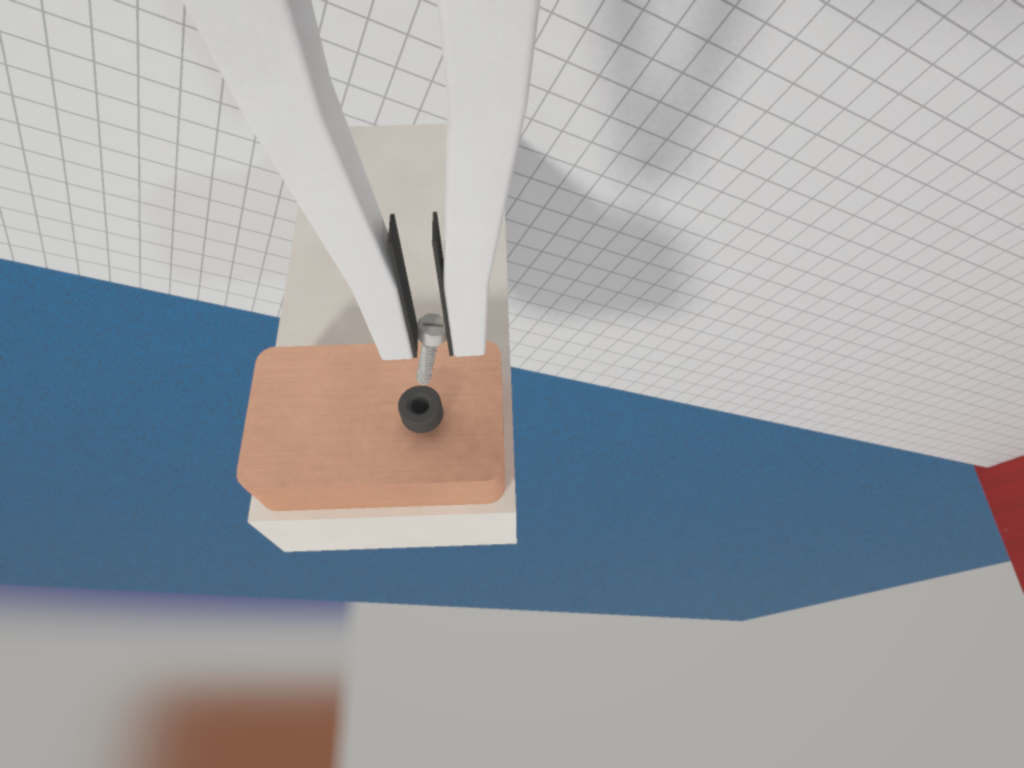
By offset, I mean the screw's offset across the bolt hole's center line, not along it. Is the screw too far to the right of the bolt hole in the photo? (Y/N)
Y

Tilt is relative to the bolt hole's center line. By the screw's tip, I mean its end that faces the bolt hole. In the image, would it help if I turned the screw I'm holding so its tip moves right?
Yes

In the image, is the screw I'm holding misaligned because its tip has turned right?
No

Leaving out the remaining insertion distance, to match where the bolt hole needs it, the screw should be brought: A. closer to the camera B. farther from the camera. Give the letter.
A

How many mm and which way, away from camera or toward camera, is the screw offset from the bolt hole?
4.0 mm away from the camera.
